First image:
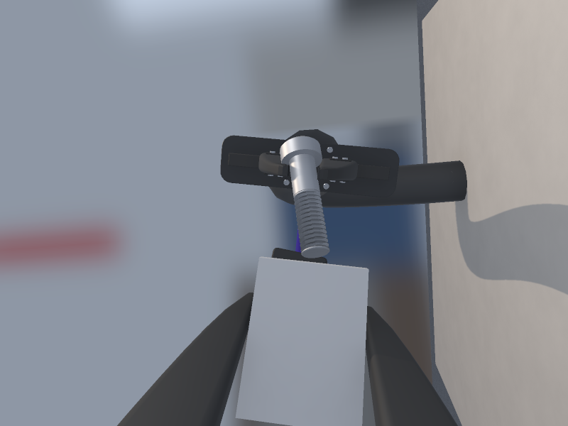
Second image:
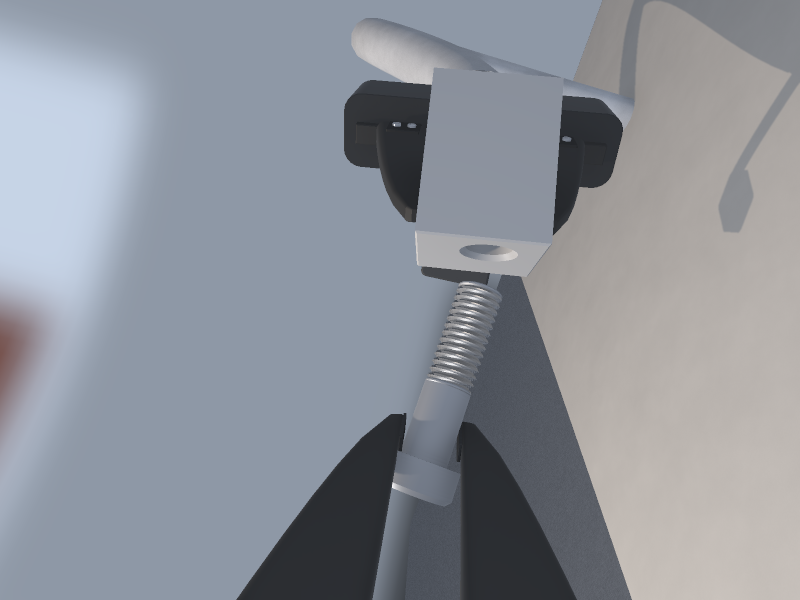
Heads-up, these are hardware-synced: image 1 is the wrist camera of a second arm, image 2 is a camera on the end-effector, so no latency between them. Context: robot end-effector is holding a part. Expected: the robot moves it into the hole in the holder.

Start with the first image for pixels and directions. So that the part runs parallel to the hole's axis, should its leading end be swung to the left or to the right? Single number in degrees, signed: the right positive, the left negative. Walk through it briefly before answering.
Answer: Leading end at [315, 253]
50 mm back along its center line: [303, 174]
If it were straight, that would be at [323, 171]
The difference has a component of 19.3 px to the left
At about 1.71 px/mm, that's 19.3 / 1.71 = 11.3 mm
Its rear end leans asin(11.3 / 50) = 13° that way, so its leading end points to the right
Final answer: -13
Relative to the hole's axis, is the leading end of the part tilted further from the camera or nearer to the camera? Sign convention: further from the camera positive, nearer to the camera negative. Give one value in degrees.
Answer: -4
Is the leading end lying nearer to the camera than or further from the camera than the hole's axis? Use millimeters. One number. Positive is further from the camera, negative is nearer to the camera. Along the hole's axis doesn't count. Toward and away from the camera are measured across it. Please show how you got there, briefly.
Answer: Leading end at [315, 253], hole at [318, 278]
Gap along the axis ≈ 16.8 mm
Pushed straight in, it lands at [312, 284]
Its miss has a component of 5.6 px further from the camera
Scale that way ≈ 0.45 px/mm
Offset = 5.6 / 0.45 = 12.4 mm
Final answer: +12.4
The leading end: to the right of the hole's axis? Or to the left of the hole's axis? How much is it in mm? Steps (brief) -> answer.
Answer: Leading end at [315, 253], hole at [318, 278]
Gap along the axis ≈ 16.8 mm
Pushed straight in, it lands at [312, 284]
Its miss has a component of 5.3 px to the left
Scale that way ≈ 1.98 px/mm
Offset = 5.3 / 1.98 = 2.7 mm
Final answer: 2.7 mm left
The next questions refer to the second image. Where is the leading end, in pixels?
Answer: [480, 289]
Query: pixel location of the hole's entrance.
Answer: [488, 253]
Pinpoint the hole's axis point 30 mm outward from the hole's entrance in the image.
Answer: [480, 333]
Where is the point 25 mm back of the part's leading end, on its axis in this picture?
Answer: [457, 358]
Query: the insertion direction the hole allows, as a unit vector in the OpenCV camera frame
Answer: [0.12, -0.98, 0.18]
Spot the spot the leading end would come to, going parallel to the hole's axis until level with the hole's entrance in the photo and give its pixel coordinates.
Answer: [485, 242]
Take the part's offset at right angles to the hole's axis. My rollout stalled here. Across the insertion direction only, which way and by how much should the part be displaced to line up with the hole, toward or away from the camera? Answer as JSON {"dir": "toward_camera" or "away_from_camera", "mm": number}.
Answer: {"dir": "away_from_camera", "mm": 12.8}
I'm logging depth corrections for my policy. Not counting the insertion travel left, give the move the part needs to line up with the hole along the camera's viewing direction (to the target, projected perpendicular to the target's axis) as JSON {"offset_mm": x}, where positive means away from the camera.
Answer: {"offset_mm": 12.8}
